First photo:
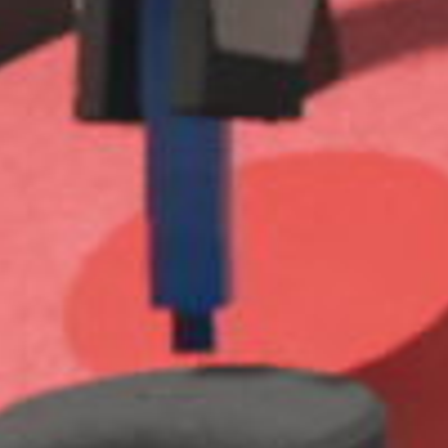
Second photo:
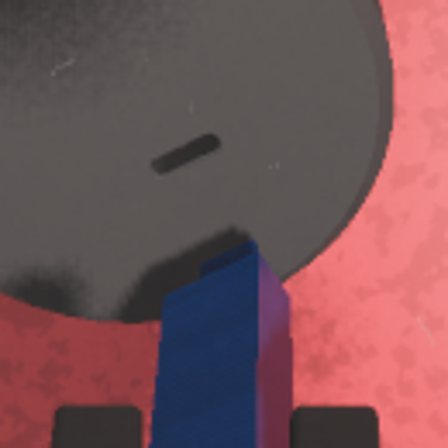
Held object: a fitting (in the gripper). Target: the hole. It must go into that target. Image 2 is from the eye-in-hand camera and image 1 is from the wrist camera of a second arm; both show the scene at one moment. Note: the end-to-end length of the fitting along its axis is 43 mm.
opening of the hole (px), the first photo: (166, 394)
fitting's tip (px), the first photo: (194, 354)
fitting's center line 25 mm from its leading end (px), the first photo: (188, 129)
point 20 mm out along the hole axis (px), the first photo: (153, 204)
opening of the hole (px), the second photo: (185, 156)
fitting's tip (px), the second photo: (229, 254)
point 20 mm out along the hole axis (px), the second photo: (177, 310)
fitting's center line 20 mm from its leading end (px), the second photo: (222, 427)
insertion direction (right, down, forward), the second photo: [-0.03, -0.38, 0.92]
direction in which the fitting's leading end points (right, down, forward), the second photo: [0.00, -0.39, 0.92]
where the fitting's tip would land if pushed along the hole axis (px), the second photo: (229, 238)
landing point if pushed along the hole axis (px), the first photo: (195, 374)
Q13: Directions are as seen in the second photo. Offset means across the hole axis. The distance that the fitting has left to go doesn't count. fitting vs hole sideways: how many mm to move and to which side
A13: 3.8 mm, left
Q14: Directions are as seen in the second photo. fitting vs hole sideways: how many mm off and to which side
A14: 3.8 mm, right
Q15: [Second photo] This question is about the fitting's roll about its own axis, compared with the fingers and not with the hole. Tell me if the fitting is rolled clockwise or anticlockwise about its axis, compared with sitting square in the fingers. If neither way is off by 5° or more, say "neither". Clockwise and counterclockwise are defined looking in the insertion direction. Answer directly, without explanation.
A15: anticlockwise
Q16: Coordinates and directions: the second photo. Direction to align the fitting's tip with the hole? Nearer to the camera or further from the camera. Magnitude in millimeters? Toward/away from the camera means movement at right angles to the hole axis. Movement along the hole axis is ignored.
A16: nearer, 7.9 mm
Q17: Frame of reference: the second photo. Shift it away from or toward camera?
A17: Toward
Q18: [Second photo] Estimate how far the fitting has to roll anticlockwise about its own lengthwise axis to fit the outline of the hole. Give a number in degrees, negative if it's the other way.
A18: -1
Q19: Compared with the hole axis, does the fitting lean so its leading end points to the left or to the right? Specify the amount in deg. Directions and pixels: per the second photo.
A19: right, 1°
